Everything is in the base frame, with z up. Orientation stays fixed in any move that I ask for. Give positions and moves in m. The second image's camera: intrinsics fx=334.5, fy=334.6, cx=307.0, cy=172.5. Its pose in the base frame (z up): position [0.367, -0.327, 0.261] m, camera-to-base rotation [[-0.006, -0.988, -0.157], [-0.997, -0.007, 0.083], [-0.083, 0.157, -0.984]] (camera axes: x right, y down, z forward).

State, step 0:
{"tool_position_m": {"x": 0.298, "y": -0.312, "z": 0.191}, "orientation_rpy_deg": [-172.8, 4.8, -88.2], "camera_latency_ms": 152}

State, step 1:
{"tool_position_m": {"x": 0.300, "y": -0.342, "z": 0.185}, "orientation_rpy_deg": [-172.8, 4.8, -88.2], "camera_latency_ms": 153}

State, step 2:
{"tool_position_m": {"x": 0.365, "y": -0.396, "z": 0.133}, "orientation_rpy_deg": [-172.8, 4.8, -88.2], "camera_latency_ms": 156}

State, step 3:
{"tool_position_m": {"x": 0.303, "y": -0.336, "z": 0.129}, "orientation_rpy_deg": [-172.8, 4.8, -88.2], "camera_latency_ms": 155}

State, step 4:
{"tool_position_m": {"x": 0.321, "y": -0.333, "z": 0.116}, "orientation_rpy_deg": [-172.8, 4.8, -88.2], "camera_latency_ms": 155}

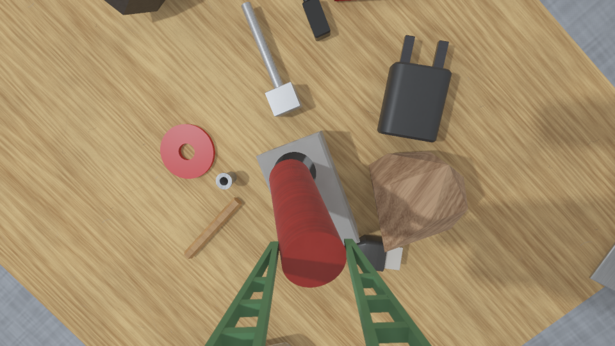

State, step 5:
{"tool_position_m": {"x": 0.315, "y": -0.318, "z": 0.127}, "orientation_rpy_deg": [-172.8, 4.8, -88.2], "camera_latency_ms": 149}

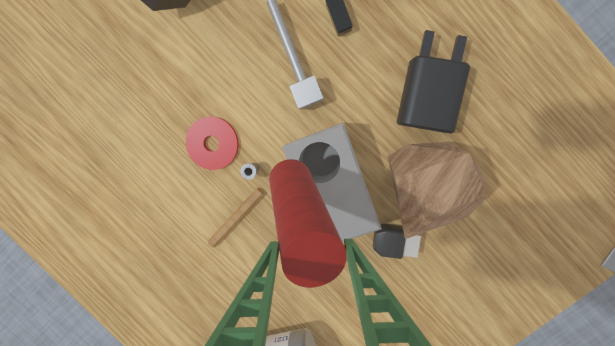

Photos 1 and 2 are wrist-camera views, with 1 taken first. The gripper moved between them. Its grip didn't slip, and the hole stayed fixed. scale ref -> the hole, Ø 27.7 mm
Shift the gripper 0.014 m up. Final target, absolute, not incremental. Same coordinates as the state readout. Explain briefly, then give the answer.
Now at {"x": 0.315, "y": -0.318, "z": 0.127}
Move by {"x": 0.000, "y": 0.000, "z": 0.014}
x: 0.315 + 0.000 = 0.315
y: -0.318 + 0.000 = -0.318
z: 0.127 + 0.014 = 0.141
So: {"x": 0.315, "y": -0.318, "z": 0.141}

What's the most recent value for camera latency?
149 ms

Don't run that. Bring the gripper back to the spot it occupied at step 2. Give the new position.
{"x": 0.365, "y": -0.396, "z": 0.133}
